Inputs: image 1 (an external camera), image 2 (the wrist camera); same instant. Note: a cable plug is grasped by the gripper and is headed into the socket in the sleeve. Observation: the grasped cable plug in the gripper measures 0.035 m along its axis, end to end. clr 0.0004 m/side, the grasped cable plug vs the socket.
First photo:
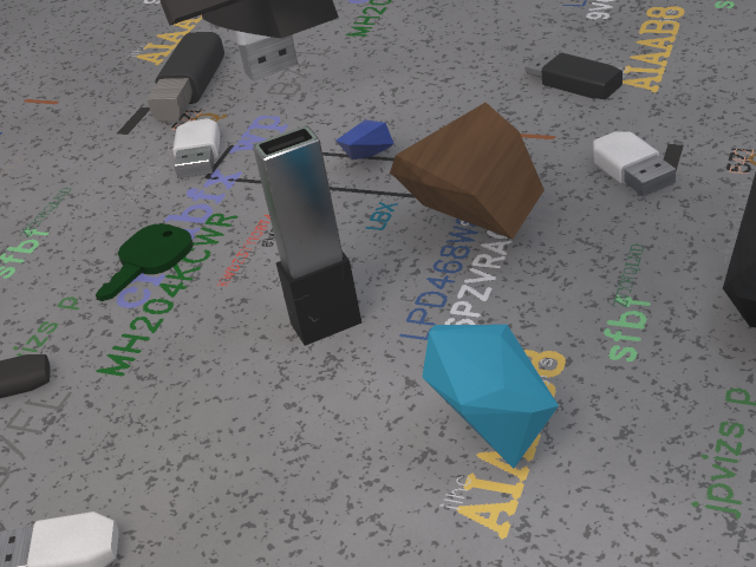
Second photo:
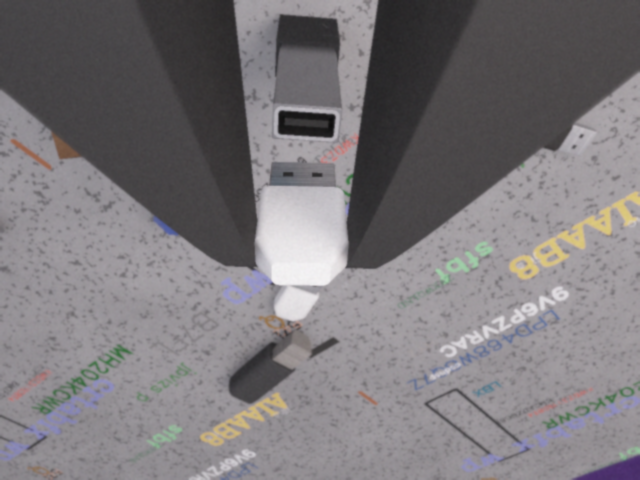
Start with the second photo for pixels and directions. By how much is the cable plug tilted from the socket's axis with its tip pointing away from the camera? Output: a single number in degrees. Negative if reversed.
0
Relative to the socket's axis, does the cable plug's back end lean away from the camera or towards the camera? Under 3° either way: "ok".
ok
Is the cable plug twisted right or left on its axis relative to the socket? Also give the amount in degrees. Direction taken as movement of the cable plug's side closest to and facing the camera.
3° left
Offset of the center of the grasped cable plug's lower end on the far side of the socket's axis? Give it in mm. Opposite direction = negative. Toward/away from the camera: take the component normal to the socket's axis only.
0.4
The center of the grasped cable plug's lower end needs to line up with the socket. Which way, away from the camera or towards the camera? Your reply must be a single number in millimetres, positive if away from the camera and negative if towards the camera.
-0.4
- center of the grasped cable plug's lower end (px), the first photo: (271, 68)
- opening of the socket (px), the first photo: (285, 141)
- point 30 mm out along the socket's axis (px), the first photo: (266, 54)
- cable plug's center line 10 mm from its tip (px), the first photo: (264, 38)
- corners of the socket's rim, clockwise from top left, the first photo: (258, 144), (304, 128), (313, 138), (266, 155)
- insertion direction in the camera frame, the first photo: [0.14, 0.77, 0.62]
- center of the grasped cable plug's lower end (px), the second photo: (302, 173)
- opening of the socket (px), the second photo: (306, 124)
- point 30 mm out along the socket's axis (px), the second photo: (306, 184)
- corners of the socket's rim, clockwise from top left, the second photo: (278, 109), (336, 113), (333, 138), (277, 134)
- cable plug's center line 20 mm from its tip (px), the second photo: (302, 224)
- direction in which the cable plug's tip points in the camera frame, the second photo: [-0.01, -0.62, 0.78]
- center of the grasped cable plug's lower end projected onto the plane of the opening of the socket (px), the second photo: (303, 125)
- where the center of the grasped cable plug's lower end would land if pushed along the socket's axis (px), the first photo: (287, 140)
